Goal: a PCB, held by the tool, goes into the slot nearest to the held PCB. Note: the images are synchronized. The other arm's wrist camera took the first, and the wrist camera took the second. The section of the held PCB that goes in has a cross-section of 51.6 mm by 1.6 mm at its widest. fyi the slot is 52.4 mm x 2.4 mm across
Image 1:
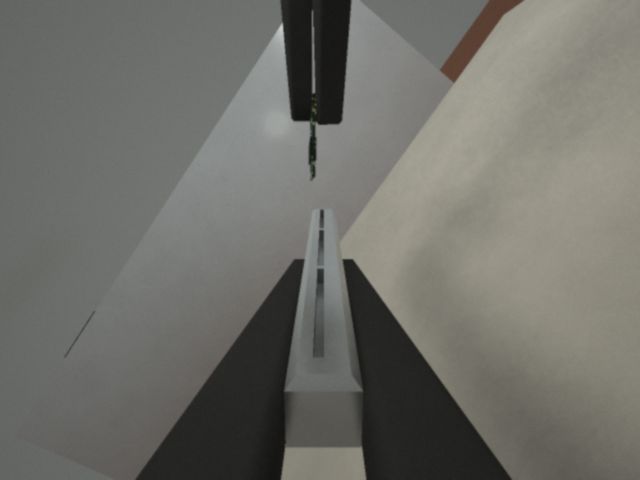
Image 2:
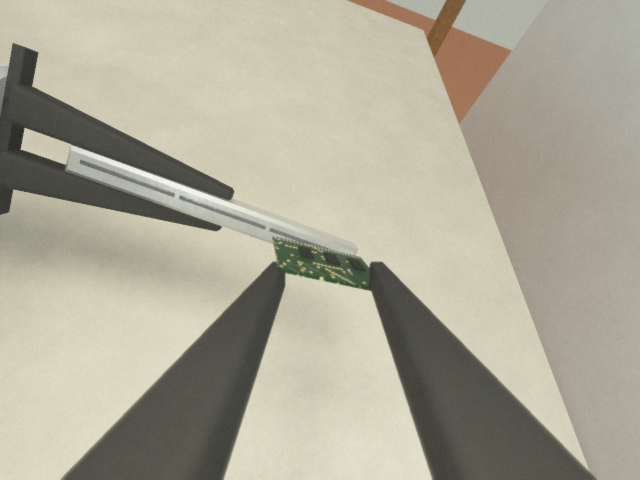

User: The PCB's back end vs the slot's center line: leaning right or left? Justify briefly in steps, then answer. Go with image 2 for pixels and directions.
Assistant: Leading end at [317, 247]
30 mm back along its center line: [330, 270]
If it were straight, that would be at [321, 267]
The difference has a component of 8.0 px right
At about 2.15 px/mm, that's 8.0 / 2.15 = 3.7 mm
Its back end leans asin(3.7 / 30) = 7° that way, so its leading end points left
=> Right
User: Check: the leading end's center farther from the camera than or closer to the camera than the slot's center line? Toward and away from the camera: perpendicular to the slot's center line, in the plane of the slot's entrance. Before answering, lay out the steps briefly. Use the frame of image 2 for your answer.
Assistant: Image 2: leading end at [317, 247], slot at [310, 243]
Image 1: leading end at [312, 179], slot at [321, 217]
Let g be the gap along the axis, d the offset away from image 2's camera, and s the offset to the right in image 2
s ≈ 4.1 mm
In image 2 it looks 2.8 mm out along the axis: 0.29 g + 0.96 d - 0.03 s = 2.8
In image 1 it looks 23.1 mm out along the axis: 0.98 g + 0.11 d + 0.19 s = 23.1
Solving: g = 23.2 mm, d = -4.0 mm
=> Closer
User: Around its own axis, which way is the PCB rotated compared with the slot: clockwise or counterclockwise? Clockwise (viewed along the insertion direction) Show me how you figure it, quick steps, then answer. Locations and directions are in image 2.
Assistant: Across its leading end, its midline runs from [273, 237] to [359, 257]
Matched to the slot, that would run from [274, 234] to [357, 260]
So it's rolled about 4° counterclockwise
=> Counterclockwise
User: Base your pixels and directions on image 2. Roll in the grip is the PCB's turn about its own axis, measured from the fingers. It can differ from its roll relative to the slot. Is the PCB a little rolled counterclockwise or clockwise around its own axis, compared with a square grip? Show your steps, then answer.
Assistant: Across its leading end, its midline runs from [273, 237] to [359, 257]
Square in the fingers, that would run from [271, 251] to [361, 244]
So it's rolled about 19° clockwise
=> Clockwise
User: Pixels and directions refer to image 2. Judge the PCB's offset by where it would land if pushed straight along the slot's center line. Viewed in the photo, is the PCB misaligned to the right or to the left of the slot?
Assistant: Right
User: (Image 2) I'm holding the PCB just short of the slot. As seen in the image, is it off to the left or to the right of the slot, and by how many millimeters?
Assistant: To the right, 4.1 mm
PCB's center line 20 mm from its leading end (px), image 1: [312, 144]
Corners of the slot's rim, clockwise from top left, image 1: [320, 209], [323, 209], [323, 228], [319, 228]
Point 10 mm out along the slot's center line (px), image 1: [321, 201]
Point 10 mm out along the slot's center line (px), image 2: [310, 248]
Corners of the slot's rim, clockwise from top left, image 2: [270, 227], [349, 255], [348, 259], [269, 231]
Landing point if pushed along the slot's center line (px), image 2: [315, 236]
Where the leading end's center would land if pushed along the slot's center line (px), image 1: [312, 217]
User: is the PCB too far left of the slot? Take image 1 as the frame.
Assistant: yes
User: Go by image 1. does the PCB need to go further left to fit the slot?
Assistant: no
